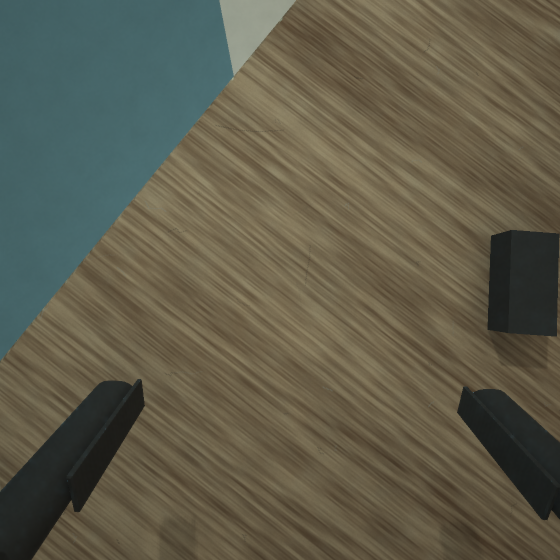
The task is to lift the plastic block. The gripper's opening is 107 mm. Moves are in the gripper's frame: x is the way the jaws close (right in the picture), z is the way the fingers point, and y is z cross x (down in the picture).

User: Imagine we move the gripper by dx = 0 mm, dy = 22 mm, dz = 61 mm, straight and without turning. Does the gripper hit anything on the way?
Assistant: Yes
